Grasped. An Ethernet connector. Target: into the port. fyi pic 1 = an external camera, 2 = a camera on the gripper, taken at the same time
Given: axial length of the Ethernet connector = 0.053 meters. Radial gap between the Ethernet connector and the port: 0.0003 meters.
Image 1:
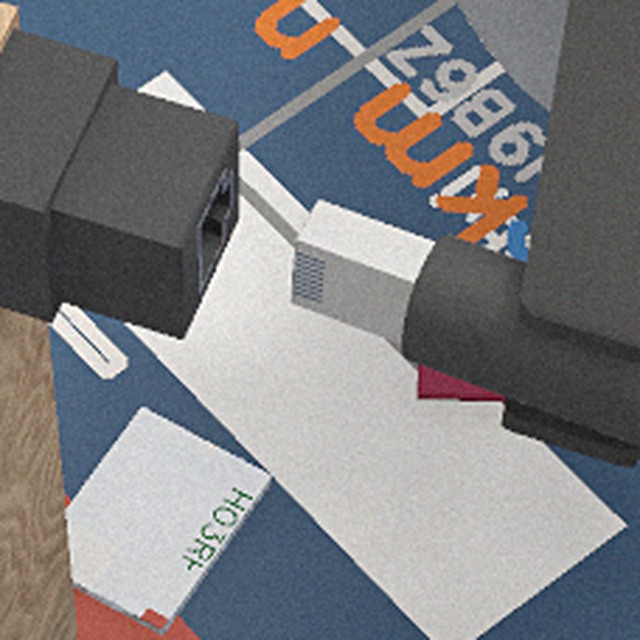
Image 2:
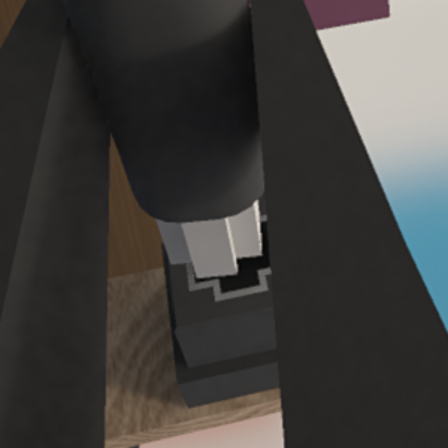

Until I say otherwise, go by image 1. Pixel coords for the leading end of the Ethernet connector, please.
[303, 251]
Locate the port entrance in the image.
[212, 232]
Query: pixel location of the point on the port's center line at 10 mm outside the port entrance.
[292, 257]
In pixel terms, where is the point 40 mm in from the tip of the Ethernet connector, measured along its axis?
[625, 370]
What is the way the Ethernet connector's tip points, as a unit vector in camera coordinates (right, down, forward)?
[-0.90, -0.36, 0.24]
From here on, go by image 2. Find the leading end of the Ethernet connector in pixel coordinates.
[216, 237]
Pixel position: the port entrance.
[233, 251]
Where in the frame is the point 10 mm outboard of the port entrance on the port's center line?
[227, 219]
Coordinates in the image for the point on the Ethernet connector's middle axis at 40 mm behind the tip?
[166, 27]
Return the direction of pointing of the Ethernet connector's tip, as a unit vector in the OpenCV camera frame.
[0.05, 0.68, 0.73]
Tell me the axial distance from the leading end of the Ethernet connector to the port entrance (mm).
10.4 mm
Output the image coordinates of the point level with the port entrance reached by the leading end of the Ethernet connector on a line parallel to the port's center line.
[223, 269]
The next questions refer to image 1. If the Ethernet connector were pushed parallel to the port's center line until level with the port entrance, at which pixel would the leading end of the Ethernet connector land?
[219, 225]
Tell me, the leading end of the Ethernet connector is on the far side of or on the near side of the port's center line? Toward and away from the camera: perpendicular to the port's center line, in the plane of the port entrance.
far side
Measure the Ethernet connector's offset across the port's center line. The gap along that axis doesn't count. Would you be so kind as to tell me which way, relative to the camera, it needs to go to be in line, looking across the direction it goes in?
Toward the camera
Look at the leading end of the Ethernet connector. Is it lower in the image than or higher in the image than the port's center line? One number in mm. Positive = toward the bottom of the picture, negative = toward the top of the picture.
-1.0
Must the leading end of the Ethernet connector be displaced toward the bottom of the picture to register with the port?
yes
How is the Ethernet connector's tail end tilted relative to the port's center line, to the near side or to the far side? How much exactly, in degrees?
near side, 1 degree
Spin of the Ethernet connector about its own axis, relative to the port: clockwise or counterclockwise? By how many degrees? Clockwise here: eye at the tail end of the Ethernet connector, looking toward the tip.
clockwise, 7 degrees
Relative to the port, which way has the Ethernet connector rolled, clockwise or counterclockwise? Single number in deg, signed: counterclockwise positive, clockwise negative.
-7
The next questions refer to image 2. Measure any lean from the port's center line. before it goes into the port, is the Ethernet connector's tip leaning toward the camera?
yes
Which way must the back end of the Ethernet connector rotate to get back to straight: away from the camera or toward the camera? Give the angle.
Toward the camera, 3°
